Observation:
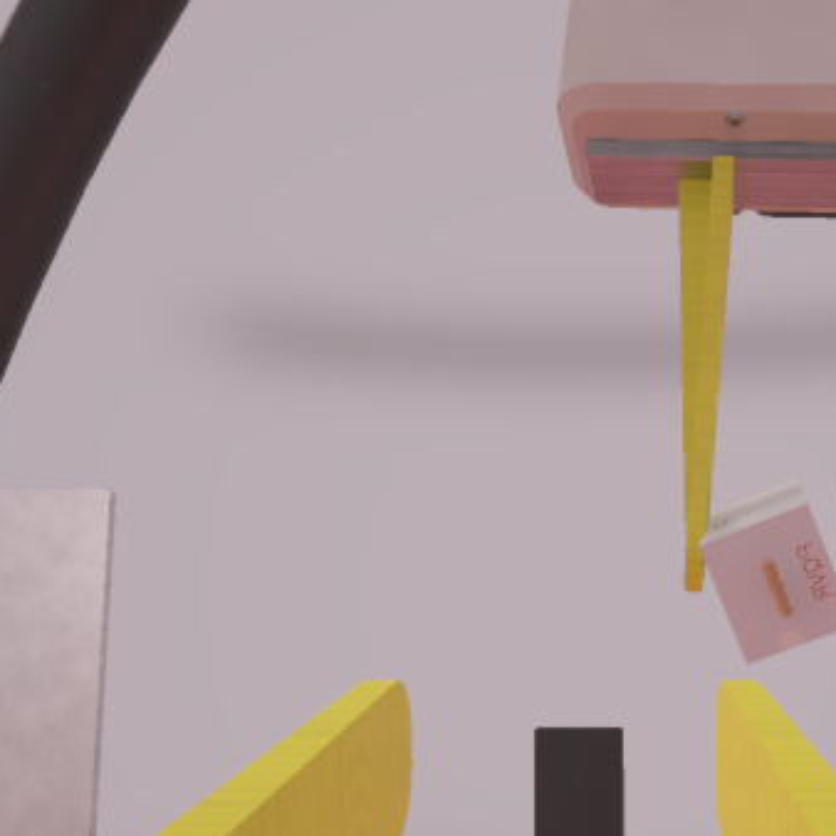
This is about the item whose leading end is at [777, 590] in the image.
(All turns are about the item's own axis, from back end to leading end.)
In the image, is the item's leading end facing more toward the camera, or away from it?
Toward
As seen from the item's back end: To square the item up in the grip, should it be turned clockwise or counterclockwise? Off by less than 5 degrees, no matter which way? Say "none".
Counterclockwise
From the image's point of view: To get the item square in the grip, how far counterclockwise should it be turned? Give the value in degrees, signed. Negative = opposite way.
-25
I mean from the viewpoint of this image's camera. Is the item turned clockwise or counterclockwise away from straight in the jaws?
Counterclockwise
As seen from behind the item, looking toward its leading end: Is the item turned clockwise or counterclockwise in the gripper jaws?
Clockwise
